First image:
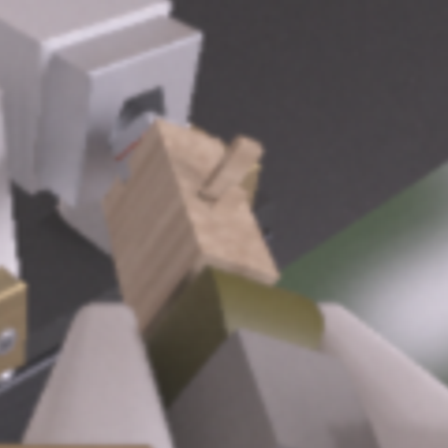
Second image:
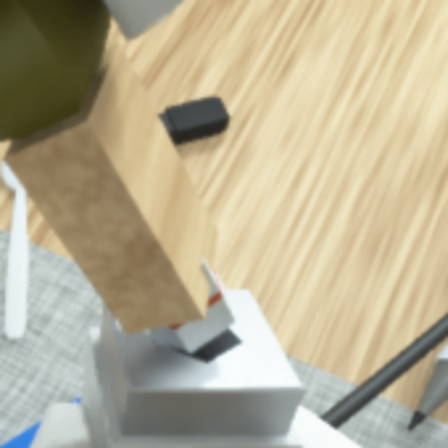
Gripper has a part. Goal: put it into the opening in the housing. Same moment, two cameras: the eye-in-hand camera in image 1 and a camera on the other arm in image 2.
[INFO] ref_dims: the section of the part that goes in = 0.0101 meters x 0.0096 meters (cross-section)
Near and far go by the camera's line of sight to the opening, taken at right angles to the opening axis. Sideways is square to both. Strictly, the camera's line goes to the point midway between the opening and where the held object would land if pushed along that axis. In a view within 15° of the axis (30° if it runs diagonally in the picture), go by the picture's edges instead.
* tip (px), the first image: (149, 142)
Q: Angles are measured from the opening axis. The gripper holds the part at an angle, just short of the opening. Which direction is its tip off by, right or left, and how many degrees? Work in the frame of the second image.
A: Right, 31 degrees
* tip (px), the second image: (196, 320)
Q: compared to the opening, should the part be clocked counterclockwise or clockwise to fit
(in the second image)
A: counterclockwise
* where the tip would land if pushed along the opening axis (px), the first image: (134, 133)
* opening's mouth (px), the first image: (139, 122)
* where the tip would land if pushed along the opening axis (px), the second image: (192, 340)
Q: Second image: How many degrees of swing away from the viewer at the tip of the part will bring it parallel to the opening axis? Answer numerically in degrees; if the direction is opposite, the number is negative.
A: -15
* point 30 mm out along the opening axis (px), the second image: (255, 80)
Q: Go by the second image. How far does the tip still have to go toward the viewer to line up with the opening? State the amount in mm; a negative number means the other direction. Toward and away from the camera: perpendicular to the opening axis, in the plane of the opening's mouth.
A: -1.5
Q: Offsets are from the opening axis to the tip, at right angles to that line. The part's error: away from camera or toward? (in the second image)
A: Toward the camera.
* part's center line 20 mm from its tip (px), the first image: (181, 240)
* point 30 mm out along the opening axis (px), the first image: (329, 239)
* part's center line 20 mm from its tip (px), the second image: (118, 192)
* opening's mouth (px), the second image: (195, 333)
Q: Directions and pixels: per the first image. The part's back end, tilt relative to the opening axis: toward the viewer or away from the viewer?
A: toward
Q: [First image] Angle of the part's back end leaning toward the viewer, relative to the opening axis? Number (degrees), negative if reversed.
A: 27
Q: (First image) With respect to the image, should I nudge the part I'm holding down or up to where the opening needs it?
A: up
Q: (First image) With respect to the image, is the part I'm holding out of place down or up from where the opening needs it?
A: down
